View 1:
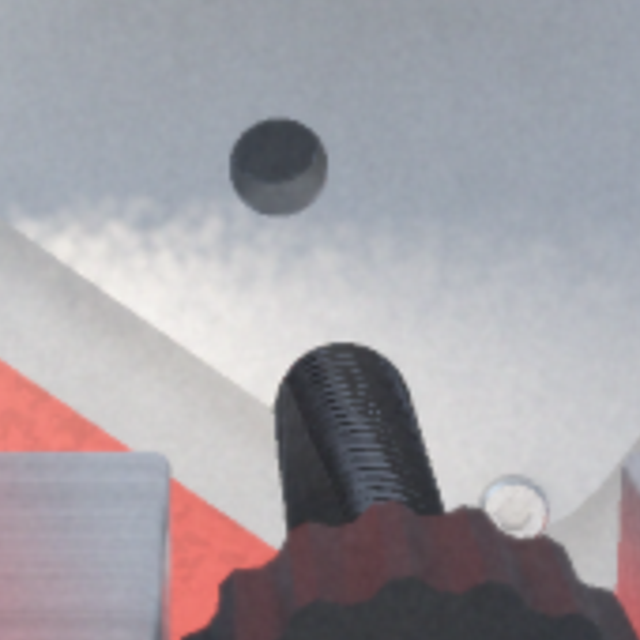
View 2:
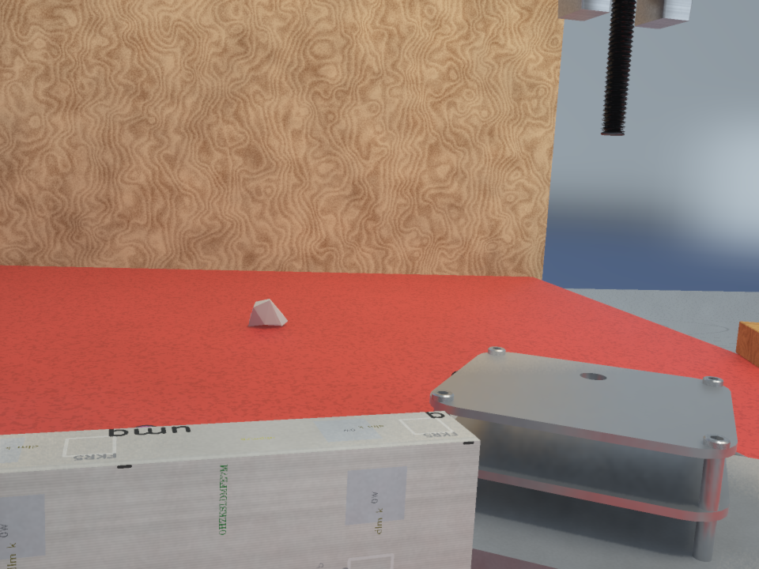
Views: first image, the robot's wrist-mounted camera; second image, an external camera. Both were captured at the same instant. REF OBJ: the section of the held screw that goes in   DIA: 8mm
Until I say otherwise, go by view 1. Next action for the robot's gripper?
Shift the held screw 1.5 mm left. Then push it straight in.
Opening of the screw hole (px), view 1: [278, 167]
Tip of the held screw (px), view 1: [341, 405]
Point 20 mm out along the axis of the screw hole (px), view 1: [284, 207]
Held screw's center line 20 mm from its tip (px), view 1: [364, 520]
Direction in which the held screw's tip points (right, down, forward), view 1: [0.00, -0.26, 0.96]
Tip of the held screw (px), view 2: [612, 135]
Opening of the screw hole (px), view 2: [593, 376]
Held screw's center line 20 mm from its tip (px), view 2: [617, 72]
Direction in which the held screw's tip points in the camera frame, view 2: [-0.05, 0.99, 0.14]
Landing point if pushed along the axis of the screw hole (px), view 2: [589, 376]
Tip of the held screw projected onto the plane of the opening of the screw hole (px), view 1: [294, 168]
